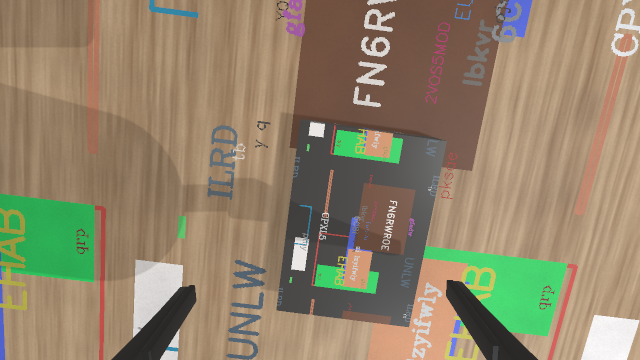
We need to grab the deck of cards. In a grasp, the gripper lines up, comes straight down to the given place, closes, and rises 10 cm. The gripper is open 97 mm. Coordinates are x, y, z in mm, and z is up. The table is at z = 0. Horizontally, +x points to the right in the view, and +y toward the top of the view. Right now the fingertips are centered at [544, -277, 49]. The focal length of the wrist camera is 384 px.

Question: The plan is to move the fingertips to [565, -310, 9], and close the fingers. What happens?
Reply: It slips out as the fingers close.
